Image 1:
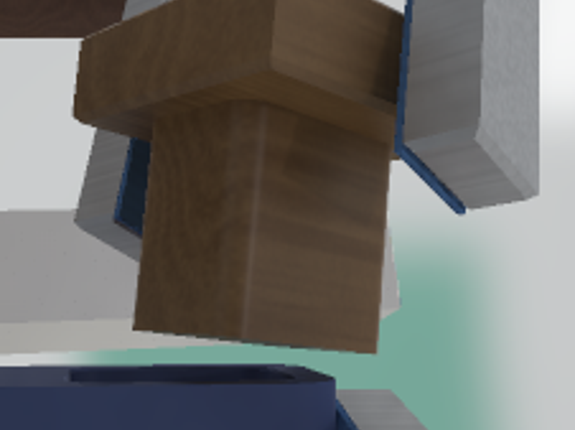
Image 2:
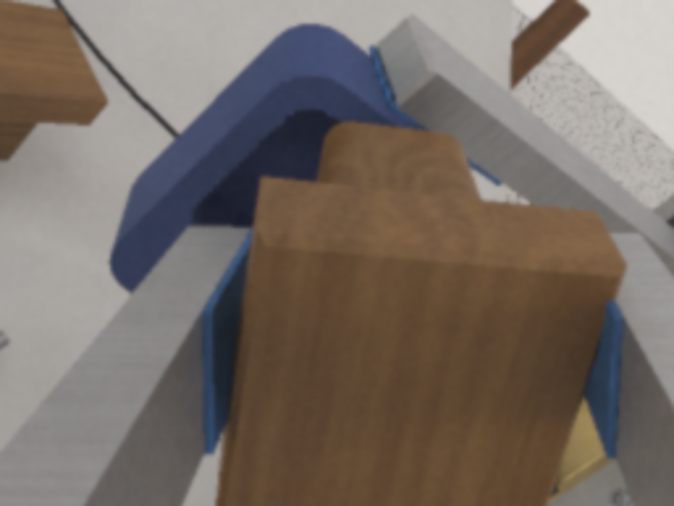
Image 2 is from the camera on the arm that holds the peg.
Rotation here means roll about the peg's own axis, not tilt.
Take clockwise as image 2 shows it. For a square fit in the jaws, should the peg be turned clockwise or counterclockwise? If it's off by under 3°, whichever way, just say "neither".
Counterclockwise

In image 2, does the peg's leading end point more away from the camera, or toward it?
Away

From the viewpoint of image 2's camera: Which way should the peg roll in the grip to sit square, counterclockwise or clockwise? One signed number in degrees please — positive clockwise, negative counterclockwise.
-10

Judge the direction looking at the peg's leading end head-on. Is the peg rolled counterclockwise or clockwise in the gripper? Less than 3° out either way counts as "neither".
Counterclockwise

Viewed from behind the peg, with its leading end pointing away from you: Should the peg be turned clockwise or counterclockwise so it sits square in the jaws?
Counterclockwise
